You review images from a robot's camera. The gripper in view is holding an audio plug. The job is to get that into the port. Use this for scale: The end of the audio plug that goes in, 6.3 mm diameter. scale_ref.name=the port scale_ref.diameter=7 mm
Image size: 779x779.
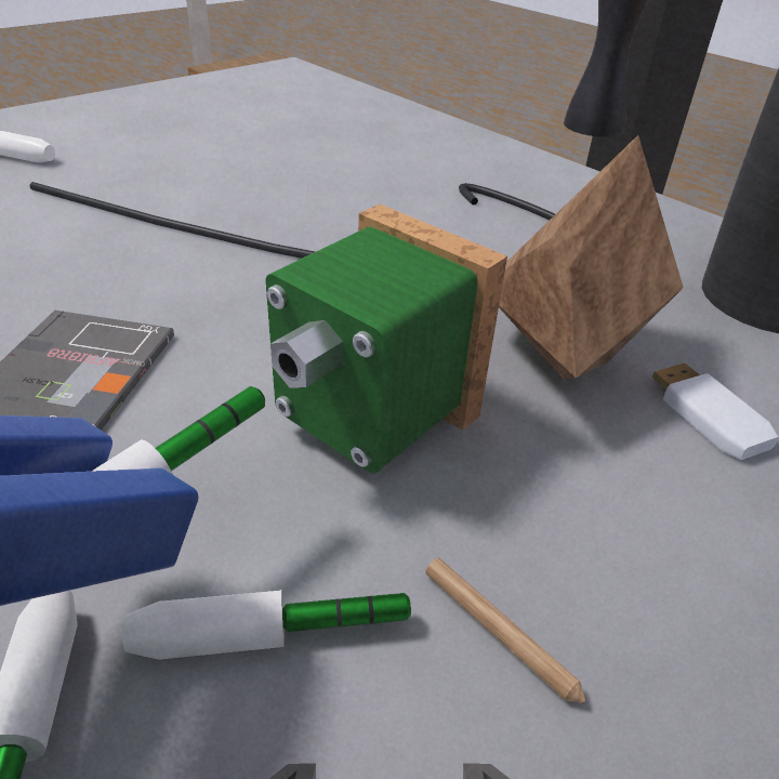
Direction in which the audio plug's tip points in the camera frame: [0.65, -0.50, 0.58]
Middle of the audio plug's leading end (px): (259, 395)
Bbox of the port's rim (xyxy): [278, 352, 297, 377]
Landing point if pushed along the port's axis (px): (289, 376)
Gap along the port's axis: 10.2 mm
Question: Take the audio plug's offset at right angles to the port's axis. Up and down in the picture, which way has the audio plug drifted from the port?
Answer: Down
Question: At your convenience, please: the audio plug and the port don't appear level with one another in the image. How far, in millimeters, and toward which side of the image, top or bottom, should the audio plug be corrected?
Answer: Toward the top, 2.6 mm
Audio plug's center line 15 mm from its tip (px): (210, 427)
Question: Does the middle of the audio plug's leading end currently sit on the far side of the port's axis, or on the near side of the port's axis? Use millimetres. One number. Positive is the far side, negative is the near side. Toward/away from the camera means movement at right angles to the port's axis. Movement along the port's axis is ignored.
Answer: 2.4
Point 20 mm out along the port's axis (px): (225, 403)
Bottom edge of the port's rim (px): (295, 377)
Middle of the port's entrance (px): (288, 365)
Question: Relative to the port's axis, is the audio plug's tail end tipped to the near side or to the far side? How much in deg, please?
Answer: 2° to the far side
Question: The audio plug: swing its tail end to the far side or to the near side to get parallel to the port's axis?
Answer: Near side
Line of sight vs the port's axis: 58°
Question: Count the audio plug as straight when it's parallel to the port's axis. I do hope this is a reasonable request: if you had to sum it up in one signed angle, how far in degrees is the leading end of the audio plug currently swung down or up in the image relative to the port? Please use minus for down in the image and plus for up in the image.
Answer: +2°
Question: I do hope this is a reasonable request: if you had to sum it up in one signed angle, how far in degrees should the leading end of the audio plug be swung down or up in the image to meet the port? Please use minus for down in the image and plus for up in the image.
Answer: -2°
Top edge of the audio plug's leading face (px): (254, 388)
